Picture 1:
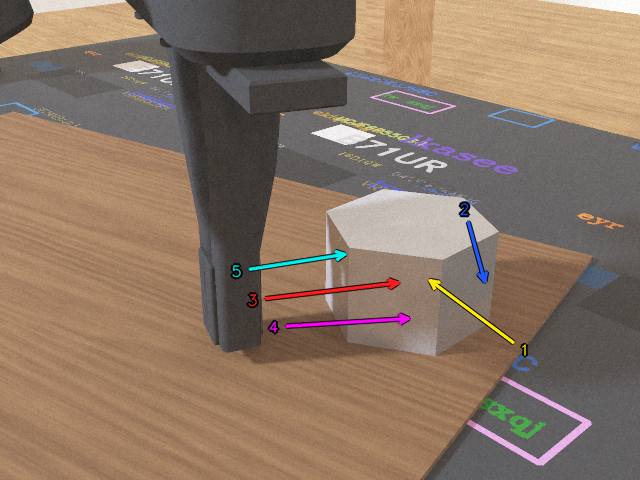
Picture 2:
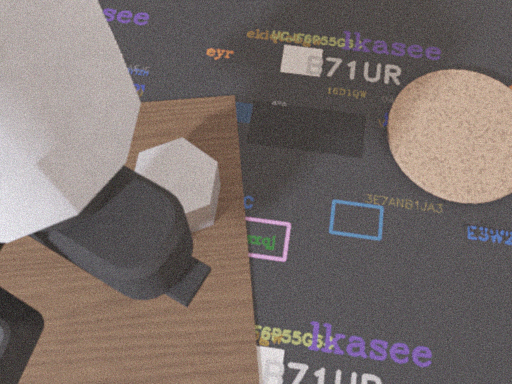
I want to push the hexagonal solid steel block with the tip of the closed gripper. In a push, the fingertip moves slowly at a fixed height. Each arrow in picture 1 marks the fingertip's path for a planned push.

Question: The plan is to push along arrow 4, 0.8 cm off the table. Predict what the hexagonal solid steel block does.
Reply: It slides, and turns counterclockwise by about 30° (seen from above).
